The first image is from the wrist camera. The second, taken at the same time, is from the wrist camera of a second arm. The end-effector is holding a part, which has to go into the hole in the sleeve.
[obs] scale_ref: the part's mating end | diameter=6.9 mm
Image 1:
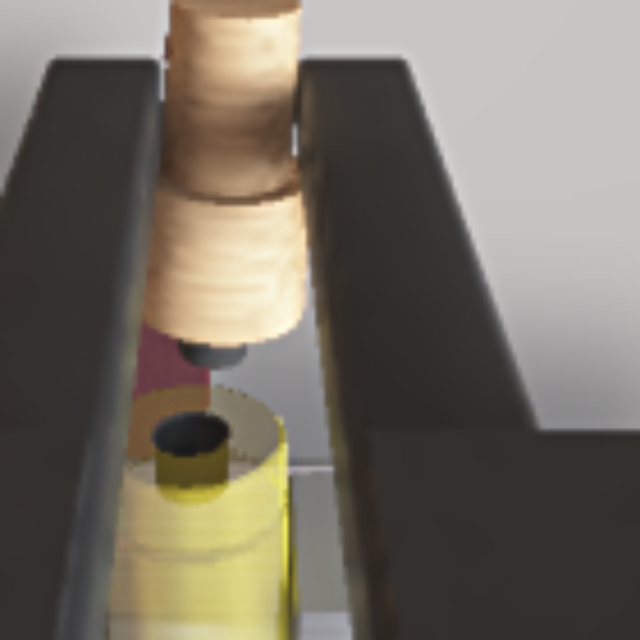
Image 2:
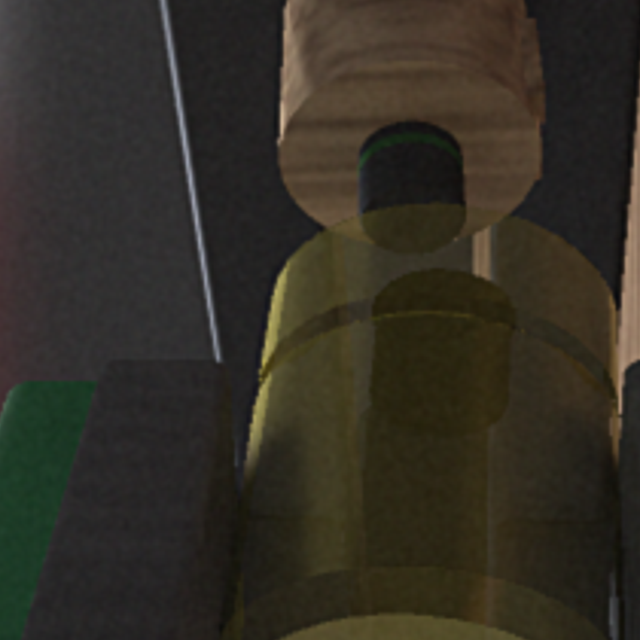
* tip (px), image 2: [412, 220]
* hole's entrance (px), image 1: [191, 433]
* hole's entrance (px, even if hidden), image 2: [444, 317]
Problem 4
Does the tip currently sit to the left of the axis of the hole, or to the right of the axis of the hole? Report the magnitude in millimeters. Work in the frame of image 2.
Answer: 2.4 mm left
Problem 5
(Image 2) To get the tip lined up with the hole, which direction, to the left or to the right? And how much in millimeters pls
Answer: 2.4 mm right
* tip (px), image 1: [212, 352]
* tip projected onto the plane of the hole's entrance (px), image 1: [216, 456]
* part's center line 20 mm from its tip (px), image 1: [225, 163]
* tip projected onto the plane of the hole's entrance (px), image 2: [399, 362]
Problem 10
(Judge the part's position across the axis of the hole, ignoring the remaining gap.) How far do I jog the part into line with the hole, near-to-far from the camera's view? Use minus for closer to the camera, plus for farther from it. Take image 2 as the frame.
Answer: -4.4 mm
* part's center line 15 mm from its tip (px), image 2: [407, 64]
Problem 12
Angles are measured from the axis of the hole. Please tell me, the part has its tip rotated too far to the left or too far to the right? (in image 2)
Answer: Too far to the right.
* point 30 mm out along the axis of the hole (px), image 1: [180, 161]
